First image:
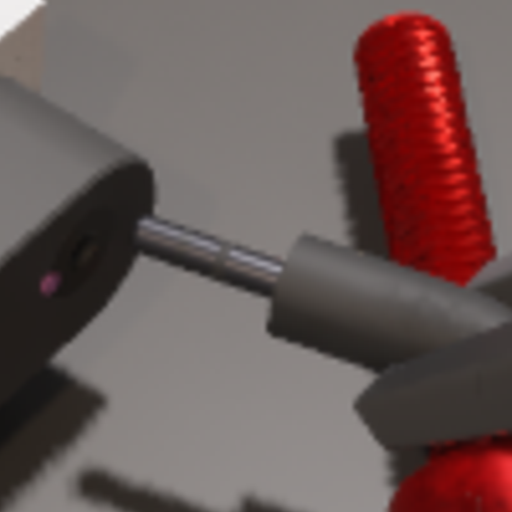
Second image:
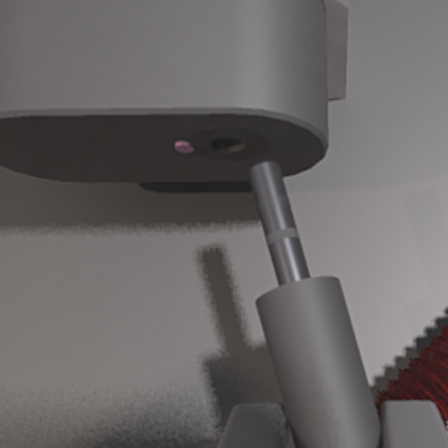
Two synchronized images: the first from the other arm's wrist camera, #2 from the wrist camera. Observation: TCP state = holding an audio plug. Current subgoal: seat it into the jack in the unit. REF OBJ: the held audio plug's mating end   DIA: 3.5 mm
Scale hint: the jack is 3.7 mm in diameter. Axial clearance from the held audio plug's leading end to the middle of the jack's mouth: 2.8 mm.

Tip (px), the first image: (136, 231)
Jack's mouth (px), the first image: (82, 252)
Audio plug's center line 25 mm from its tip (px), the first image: (408, 326)
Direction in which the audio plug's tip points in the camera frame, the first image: [-0.93, -0.34, 0.17]
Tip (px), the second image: (262, 165)
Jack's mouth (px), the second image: (227, 144)
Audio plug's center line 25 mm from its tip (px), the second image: (325, 392)
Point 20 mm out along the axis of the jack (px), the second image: (230, 330)
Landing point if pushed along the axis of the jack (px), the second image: (261, 138)
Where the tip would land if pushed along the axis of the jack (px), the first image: (110, 215)
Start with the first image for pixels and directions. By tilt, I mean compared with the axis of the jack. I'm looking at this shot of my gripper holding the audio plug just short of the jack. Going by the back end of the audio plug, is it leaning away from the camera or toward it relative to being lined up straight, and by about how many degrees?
Away from the camera, 8°
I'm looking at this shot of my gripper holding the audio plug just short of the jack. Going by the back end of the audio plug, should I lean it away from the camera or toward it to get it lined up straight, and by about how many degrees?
Toward the camera, 8°
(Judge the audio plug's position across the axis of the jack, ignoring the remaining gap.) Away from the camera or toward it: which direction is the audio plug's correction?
Toward the camera.
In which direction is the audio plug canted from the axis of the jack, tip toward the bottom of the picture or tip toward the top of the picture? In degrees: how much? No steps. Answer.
Down, 12°
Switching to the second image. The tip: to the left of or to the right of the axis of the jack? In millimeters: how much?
Right, 4 mm
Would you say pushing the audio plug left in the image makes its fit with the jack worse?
No
